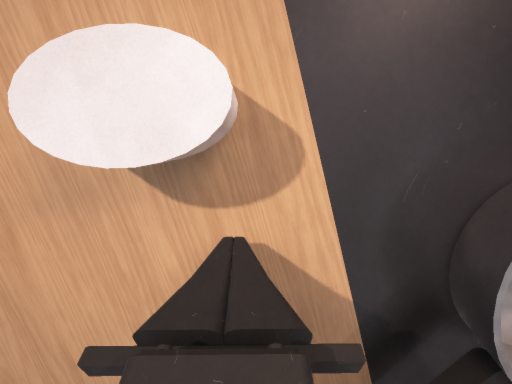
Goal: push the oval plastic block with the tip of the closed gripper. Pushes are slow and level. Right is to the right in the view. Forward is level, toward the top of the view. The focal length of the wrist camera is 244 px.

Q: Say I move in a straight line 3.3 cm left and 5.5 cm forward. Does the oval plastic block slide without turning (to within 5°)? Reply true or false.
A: true

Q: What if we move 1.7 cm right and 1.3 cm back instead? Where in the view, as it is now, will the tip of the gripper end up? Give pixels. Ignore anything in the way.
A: (265, 262)

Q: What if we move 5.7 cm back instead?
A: (235, 334)
